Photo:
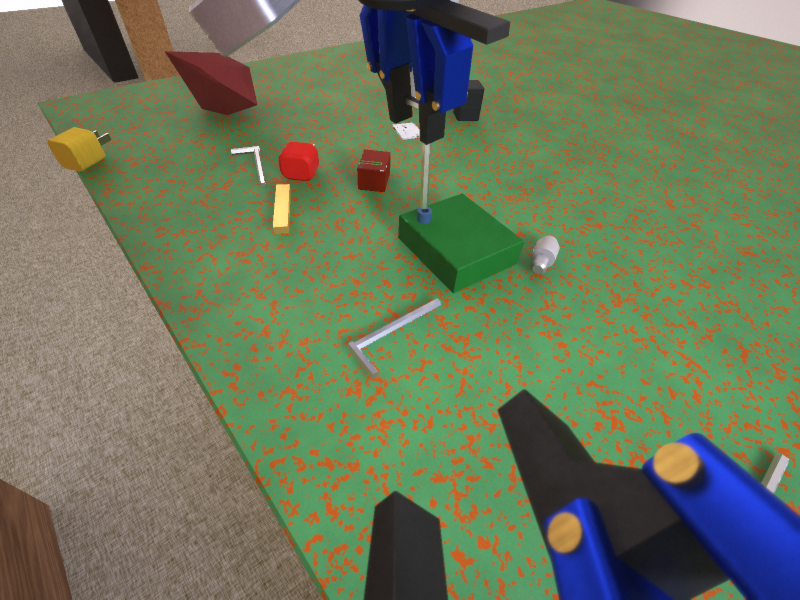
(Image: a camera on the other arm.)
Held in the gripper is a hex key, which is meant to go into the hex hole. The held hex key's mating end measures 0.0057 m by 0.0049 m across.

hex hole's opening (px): [424, 210]
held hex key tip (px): [423, 207]
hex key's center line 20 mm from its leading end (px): [425, 180]
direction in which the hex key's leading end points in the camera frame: [0.00, 0.74, 0.67]
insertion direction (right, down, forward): [-0.04, 0.68, 0.73]
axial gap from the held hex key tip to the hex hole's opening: 0.003 m
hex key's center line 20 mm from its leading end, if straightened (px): [426, 181]
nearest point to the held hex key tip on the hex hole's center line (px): [425, 206]
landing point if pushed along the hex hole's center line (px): [423, 211]
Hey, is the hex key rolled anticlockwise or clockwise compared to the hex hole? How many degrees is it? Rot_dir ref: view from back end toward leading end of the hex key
Hard to tell from this view: probably between 24.0 deg clockwise and 26.0 deg anticlockwise. A closer look or another angle would help.
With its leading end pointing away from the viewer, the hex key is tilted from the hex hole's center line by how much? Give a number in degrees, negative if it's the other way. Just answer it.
-4.4
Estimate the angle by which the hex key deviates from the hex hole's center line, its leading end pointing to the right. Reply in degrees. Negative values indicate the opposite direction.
2.8
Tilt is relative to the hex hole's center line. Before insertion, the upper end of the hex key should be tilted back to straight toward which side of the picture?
Right
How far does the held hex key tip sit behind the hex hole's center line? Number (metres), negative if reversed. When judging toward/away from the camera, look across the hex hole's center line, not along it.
-0.001
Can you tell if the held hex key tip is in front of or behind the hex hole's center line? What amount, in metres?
0.001 m in front
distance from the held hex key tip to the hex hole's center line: 0.001 m
